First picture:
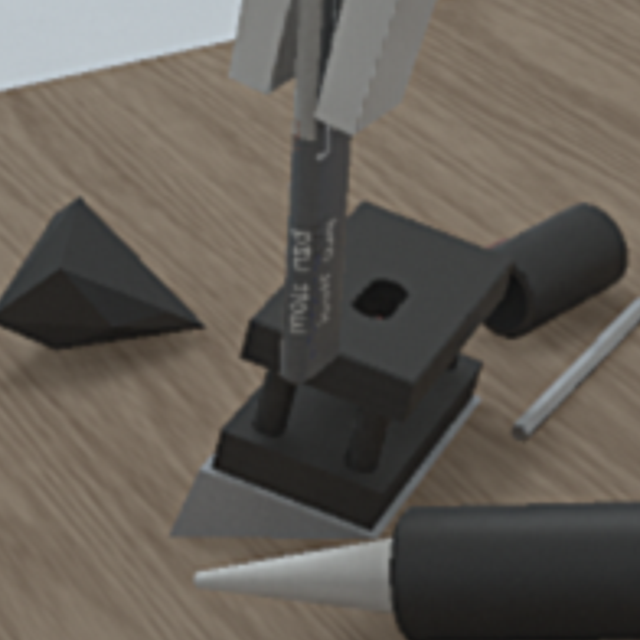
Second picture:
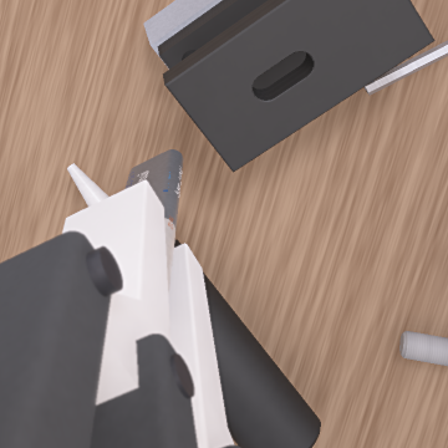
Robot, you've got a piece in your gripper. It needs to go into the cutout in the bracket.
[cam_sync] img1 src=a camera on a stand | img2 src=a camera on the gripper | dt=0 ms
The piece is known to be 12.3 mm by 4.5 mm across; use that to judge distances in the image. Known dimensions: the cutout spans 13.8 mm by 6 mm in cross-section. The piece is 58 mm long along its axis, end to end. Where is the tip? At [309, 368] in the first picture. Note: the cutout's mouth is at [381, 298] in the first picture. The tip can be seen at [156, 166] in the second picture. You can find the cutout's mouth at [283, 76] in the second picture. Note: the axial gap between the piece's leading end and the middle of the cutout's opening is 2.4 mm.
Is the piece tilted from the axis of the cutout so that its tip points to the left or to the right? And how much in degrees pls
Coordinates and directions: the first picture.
10.6° right
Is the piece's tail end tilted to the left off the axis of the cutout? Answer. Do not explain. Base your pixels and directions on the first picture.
yes
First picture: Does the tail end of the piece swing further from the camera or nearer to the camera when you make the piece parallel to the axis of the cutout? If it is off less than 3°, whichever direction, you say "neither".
neither
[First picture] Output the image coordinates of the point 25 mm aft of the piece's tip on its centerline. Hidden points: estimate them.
[318, 204]
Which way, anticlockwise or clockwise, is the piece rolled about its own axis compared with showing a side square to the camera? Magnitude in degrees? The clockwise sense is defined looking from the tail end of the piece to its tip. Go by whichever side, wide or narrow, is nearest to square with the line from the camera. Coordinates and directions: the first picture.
26.0° clockwise
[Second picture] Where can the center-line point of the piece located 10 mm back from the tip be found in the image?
[152, 182]
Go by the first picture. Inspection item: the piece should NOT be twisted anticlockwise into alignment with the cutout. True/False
False
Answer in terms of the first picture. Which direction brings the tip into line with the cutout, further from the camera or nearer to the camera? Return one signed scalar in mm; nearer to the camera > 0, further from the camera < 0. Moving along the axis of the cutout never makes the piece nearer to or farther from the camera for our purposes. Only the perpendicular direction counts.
-31.4
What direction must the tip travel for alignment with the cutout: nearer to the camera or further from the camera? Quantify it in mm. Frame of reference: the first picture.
31.4 mm further
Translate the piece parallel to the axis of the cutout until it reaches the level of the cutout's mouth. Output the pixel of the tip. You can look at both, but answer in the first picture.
[305, 382]
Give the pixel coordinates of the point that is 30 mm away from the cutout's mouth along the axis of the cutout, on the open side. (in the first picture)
[431, 119]
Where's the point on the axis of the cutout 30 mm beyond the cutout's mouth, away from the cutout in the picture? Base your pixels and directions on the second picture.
[320, 138]
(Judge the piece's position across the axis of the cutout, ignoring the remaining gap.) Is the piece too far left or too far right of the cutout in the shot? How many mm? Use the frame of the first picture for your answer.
Left, 7.2 mm
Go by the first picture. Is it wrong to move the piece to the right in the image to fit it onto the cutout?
No
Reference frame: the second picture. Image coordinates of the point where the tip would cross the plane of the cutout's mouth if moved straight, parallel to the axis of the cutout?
[155, 161]
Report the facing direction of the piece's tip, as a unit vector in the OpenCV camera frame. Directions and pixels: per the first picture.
[-0.13, 0.86, 0.49]
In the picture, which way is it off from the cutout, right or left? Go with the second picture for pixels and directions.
left
